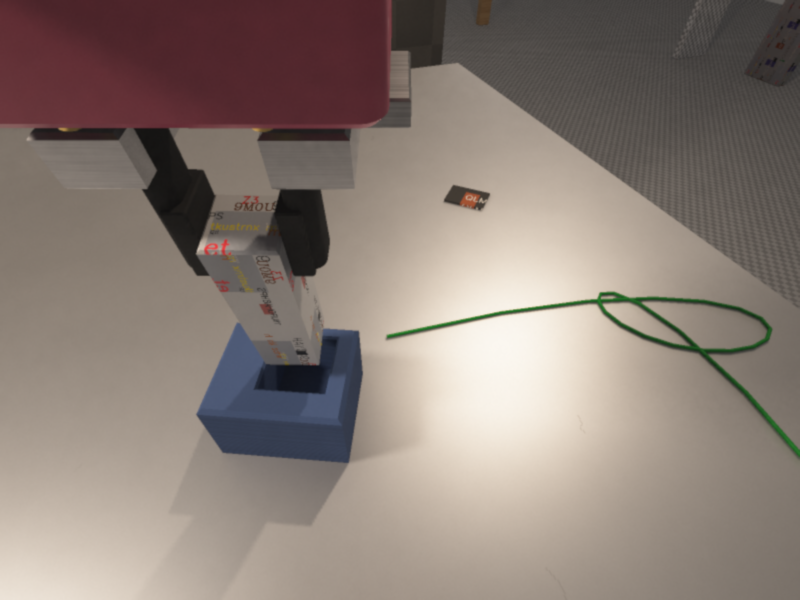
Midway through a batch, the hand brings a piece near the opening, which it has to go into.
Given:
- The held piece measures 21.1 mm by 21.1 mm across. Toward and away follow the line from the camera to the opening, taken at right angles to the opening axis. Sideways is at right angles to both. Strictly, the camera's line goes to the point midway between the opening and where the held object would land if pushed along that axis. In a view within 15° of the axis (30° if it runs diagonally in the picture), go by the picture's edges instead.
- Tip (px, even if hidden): [296, 341]
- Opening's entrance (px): [298, 361]
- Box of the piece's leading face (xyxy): [269, 320, 322, 363]
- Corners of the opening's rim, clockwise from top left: [275, 334], [337, 338], [325, 392], [256, 387]
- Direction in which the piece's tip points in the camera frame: [-0.01, 0.51, 0.86]
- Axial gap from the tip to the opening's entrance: 14.8 mm
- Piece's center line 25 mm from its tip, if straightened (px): [285, 299]
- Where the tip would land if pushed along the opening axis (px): [302, 362]
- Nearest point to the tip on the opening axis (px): [293, 341]
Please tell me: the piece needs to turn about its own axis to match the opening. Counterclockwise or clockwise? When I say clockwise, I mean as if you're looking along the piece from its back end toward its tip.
Clockwise
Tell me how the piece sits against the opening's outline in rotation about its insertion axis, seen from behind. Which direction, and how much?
Counterclockwise, 4.1 degrees
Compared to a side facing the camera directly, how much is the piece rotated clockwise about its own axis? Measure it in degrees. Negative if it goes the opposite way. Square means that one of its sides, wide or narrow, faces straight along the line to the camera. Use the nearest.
27.4
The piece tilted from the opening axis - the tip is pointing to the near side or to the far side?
Far side
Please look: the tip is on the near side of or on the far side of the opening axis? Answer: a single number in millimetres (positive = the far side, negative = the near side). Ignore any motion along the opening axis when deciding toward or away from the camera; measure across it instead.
-0.8
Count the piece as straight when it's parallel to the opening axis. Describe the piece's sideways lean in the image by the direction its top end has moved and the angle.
Left, 3.8°
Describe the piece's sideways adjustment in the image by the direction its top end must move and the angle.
Right, 3.8°
